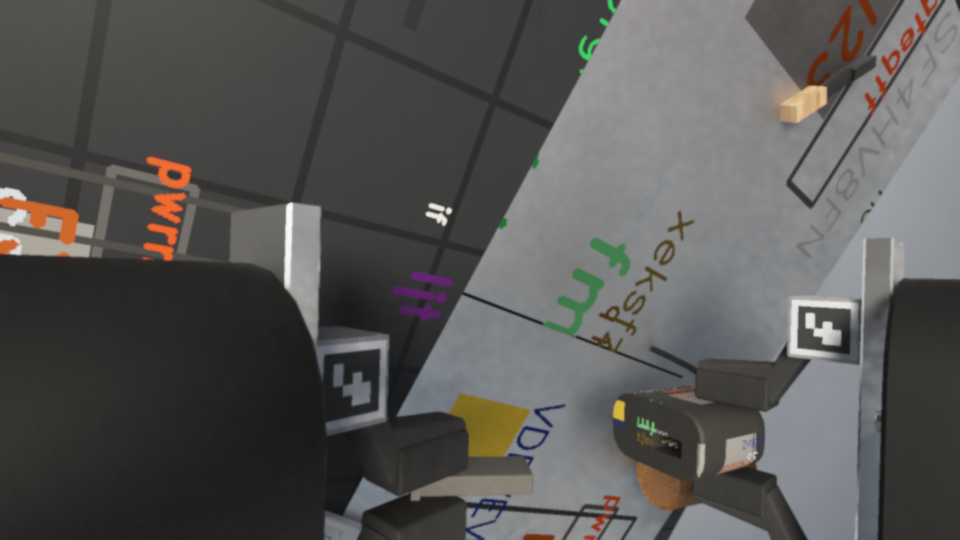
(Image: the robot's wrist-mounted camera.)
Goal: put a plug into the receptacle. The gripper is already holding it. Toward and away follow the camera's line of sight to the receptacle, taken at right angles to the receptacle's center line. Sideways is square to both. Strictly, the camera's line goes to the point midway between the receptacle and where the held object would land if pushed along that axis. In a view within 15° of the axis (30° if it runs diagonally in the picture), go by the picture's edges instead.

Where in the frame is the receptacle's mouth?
(666, 445)
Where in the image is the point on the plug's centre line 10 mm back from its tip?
(488, 475)
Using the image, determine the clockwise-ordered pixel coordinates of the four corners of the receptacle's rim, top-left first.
(652, 431), (681, 441), (681, 459), (651, 448)
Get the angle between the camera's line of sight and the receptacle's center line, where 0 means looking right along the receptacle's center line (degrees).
42°
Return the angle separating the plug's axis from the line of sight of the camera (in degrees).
77°
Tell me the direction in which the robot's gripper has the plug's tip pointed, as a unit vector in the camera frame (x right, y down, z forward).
[0.99, 0.04, 0.13]
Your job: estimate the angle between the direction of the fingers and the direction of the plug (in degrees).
41°
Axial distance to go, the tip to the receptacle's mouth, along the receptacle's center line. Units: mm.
52 mm
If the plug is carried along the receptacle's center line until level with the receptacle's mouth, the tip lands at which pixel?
(667, 444)
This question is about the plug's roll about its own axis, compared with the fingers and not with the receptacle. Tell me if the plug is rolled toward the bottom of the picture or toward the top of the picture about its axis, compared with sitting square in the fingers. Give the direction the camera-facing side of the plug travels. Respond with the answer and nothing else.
Down
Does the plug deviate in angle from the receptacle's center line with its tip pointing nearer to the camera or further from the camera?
Nearer
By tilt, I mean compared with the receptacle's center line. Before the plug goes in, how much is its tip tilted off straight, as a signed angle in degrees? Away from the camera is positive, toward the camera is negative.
-20°
